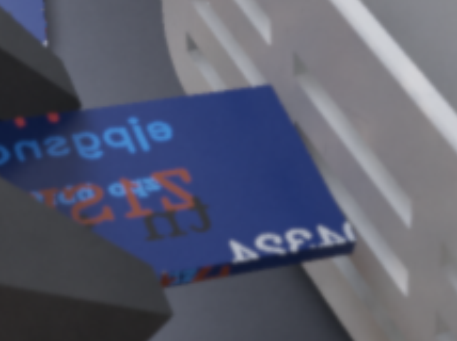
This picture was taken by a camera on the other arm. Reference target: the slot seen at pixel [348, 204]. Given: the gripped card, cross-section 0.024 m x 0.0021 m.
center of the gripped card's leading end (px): (311, 165)
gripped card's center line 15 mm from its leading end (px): (174, 187)
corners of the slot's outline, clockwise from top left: (294, 118), (407, 271), (406, 296), (294, 143)
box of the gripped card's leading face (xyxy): [269, 83, 358, 253]
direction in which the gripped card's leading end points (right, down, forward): [0.92, -0.16, 0.36]
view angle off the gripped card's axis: 68°
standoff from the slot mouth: 1.1 mm
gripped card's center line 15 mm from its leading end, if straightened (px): (177, 208)
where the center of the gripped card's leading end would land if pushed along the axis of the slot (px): (321, 162)
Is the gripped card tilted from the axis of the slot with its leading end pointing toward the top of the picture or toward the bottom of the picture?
down
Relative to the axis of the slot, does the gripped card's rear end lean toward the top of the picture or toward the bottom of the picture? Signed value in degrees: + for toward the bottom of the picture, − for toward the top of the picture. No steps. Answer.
-8
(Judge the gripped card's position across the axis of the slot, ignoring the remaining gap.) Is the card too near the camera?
No
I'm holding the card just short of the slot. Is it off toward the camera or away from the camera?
It's off away from the camera.
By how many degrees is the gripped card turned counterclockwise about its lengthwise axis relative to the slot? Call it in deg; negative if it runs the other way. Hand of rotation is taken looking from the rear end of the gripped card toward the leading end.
-4
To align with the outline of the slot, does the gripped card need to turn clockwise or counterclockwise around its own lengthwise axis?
counterclockwise
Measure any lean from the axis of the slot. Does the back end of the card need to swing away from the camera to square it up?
Yes
